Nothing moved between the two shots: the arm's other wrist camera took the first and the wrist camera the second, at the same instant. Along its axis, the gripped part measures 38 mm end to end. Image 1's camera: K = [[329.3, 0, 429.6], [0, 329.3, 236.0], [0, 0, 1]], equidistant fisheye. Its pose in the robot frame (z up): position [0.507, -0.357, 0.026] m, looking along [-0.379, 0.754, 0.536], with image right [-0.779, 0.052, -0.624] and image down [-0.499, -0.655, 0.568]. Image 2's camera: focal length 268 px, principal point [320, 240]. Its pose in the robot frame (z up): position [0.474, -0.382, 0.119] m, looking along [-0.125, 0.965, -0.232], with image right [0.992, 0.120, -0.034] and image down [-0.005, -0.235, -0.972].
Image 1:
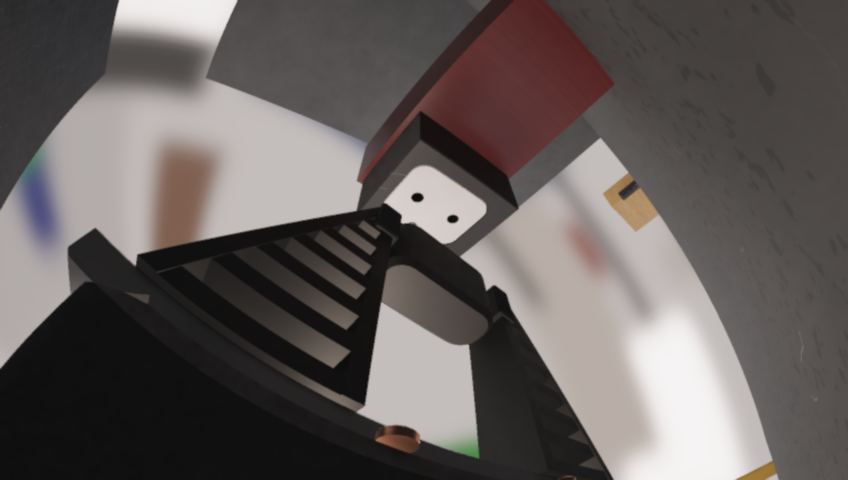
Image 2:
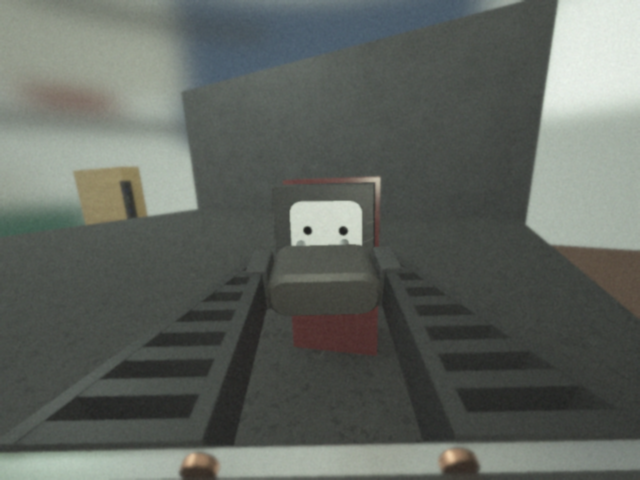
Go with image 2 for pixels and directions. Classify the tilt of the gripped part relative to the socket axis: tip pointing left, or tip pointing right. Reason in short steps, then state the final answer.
Tip at [322, 243]
30 mm back along its center line: [323, 283]
If it were straight, that would be at [304, 265]
The difference has a component of 18.4 px right
At about 2.88 px/mm, that's 18.4 / 2.88 = 6.4 mm
Its back end leans asin(6.4 / 30) = 12° that way, so its tip points left
Answer: left
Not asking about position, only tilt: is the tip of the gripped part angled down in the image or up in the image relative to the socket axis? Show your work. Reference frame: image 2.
Tip at [322, 243]
30 mm back along its center line: [323, 283]
If it were straight, that would be at [304, 265]
The difference has a component of 18.3 px down in the image
At about 2.78 px/mm, that's 18.3 / 2.78 = 6.6 mm
Its back end leans asin(6.6 / 30) = 13° that way, so its tip points up in the image
Answer: up
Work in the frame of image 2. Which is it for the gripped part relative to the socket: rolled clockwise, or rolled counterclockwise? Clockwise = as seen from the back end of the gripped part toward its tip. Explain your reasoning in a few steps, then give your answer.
Across its tip, its midline runs from [296, 244] to [348, 242]
Matched to the socket, that would run from [296, 244] to [348, 241]
So it's rolled about 2° clockwise
Answer: clockwise
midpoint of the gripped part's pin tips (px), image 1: [432, 242]
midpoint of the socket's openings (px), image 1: [435, 208]
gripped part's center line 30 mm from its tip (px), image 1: [433, 291]
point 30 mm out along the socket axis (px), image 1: [438, 263]
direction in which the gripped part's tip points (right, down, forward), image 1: [0.00, -0.45, 0.89]
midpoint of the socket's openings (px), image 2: [325, 230]
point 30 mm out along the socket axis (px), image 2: [311, 245]
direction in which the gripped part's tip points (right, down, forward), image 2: [0.00, -0.45, 0.89]
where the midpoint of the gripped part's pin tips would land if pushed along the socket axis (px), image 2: [331, 232]
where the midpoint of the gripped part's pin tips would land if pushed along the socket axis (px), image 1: [431, 203]
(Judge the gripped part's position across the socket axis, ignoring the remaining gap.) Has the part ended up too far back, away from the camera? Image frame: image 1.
No
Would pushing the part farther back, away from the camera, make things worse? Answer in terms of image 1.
No
